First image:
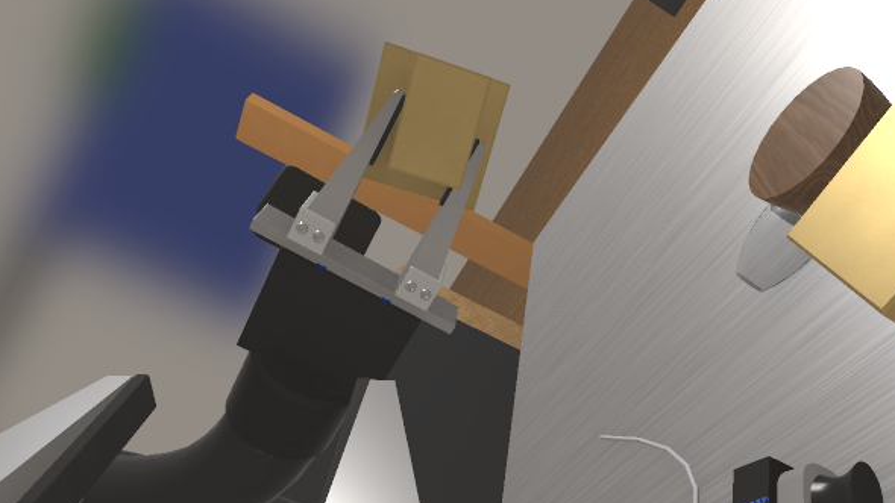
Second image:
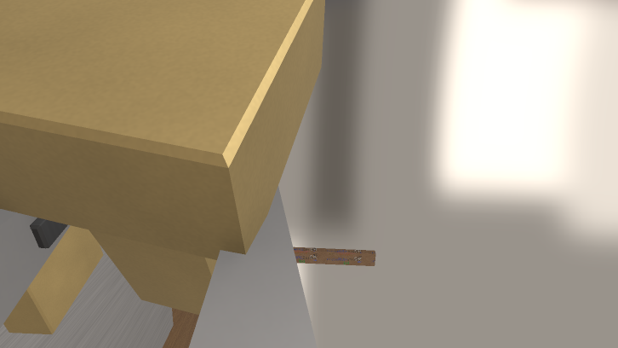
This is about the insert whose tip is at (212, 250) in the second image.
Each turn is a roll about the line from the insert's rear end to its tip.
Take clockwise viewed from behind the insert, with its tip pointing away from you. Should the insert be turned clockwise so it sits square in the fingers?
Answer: No

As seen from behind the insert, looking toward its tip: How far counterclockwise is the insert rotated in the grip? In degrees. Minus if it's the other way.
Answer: -13

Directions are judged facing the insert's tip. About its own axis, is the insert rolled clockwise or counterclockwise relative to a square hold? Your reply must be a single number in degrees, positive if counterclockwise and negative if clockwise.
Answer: 13
